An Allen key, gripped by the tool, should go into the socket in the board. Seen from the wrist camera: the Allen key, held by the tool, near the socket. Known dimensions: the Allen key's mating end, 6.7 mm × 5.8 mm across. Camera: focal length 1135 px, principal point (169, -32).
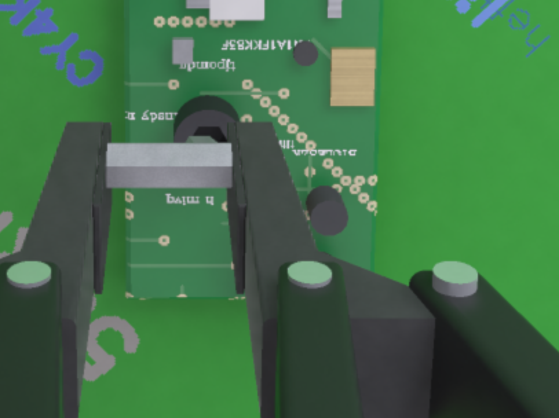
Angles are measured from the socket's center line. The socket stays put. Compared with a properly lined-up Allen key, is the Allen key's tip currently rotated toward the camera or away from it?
The tip is rotated 17.3° away from the camera.

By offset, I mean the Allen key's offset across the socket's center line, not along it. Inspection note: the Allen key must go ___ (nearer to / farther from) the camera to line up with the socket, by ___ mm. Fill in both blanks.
Farther from, 2.2 mm

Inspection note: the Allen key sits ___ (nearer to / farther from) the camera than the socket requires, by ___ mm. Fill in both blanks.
Nearer to, 2.2 mm

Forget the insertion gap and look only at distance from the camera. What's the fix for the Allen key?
Move it away from the camera.

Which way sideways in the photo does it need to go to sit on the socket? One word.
right

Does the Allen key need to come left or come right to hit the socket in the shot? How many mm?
Right, 1.8 mm

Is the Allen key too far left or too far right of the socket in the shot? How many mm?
Left, 1.8 mm
